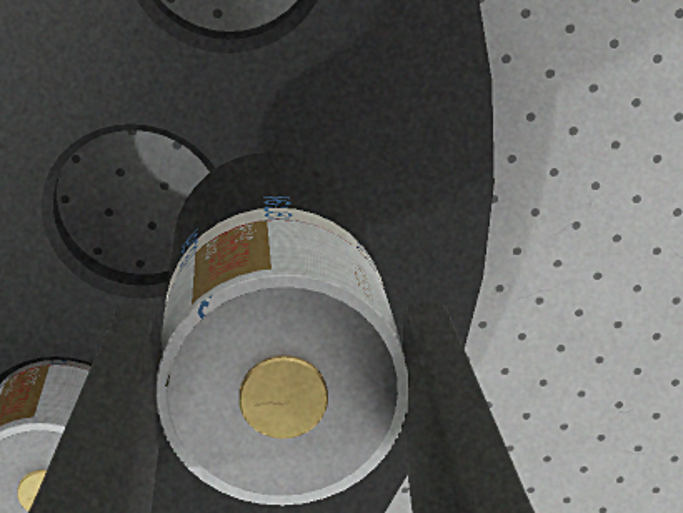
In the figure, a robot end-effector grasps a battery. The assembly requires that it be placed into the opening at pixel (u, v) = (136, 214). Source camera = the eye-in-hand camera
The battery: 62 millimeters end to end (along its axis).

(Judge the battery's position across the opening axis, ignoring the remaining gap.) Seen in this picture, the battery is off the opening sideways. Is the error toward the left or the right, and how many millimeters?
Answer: Toward the right, 25 mm
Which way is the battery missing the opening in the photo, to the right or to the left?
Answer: It's missing it to the right.
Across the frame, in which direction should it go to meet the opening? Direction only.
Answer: left
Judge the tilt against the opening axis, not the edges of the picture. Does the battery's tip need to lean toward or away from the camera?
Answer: It needs to lean toward the camera.
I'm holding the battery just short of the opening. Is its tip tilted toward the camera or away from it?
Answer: Away from the camera.
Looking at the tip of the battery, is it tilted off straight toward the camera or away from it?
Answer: Away
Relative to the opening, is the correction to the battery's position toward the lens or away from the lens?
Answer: Away from the lens
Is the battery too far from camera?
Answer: No
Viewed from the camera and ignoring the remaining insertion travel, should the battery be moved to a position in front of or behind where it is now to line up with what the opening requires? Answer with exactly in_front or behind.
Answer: behind
